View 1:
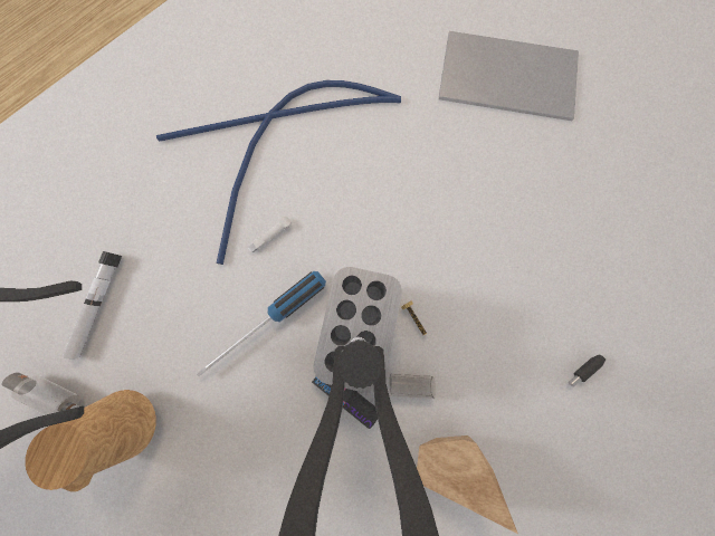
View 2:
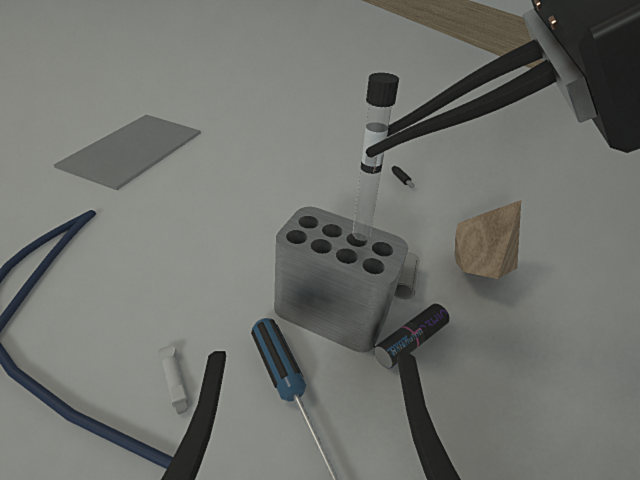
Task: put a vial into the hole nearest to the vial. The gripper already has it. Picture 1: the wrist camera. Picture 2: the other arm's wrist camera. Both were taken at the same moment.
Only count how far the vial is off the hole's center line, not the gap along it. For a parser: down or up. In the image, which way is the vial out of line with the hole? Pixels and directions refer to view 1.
down

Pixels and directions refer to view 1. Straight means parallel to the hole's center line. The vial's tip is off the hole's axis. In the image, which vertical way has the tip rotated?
Down

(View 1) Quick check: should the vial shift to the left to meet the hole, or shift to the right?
It should shift to the right.
